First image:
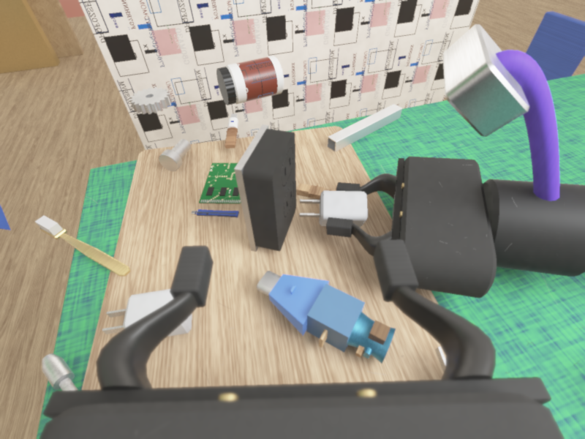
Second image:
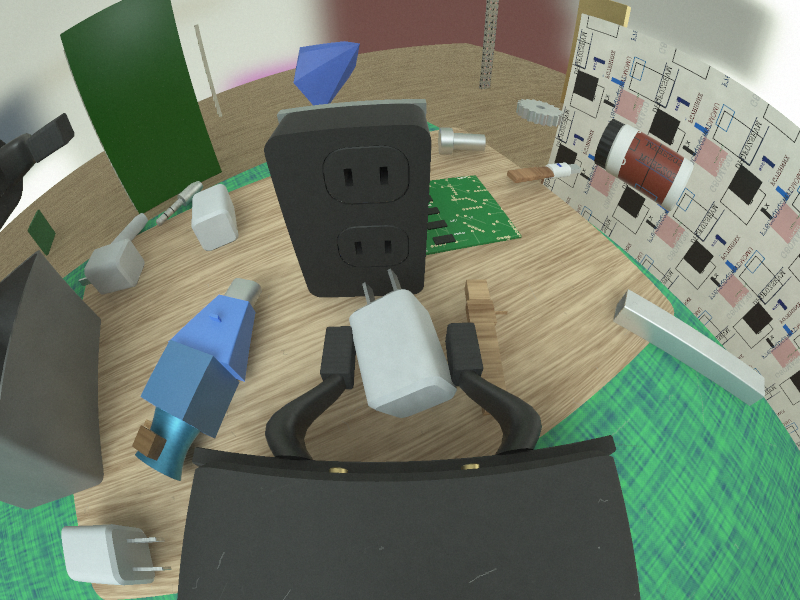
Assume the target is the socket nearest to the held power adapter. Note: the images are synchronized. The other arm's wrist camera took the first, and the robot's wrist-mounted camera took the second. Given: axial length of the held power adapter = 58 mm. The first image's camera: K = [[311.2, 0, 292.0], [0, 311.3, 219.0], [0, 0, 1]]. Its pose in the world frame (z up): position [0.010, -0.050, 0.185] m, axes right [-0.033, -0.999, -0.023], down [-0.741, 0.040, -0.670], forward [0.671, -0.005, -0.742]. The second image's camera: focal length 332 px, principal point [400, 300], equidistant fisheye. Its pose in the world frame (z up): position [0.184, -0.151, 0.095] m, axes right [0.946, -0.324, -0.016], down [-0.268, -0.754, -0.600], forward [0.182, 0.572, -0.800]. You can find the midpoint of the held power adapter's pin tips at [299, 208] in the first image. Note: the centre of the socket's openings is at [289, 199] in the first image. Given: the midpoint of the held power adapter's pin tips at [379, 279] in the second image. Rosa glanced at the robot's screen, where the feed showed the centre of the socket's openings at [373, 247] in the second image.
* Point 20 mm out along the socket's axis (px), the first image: [311, 203]
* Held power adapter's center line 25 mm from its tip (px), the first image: [327, 208]
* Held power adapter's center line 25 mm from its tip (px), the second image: [393, 326]
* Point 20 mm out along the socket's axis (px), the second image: [371, 283]
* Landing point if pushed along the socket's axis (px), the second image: [379, 264]
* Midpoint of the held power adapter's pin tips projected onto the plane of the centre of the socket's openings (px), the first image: [290, 206]

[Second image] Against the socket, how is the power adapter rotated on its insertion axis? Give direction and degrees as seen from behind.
Anticlockwise 25°

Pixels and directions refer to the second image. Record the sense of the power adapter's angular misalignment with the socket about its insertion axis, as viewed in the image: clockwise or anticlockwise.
anticlockwise

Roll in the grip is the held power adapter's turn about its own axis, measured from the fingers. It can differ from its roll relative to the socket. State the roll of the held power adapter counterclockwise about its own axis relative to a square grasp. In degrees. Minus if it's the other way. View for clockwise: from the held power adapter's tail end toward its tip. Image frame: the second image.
25

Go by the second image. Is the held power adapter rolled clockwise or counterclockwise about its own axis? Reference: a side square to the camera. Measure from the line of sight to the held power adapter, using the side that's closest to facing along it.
Counterclockwise

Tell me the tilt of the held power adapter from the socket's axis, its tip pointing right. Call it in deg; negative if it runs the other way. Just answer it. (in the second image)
-13

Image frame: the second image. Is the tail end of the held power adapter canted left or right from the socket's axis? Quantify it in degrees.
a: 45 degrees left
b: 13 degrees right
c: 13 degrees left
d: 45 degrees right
b

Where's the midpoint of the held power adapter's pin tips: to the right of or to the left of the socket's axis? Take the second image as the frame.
Right

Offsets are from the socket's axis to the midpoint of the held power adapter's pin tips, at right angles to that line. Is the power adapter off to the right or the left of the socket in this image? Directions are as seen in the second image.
The right

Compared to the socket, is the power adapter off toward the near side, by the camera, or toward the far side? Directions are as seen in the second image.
Toward the far side, 11 mm.

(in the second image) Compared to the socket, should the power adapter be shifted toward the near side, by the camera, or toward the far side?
Toward the near side, 11 mm.

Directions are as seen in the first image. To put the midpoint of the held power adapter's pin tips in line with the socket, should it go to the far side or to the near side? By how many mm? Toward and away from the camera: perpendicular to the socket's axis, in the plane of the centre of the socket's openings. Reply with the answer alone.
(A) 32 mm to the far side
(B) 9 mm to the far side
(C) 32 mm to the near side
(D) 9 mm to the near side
D
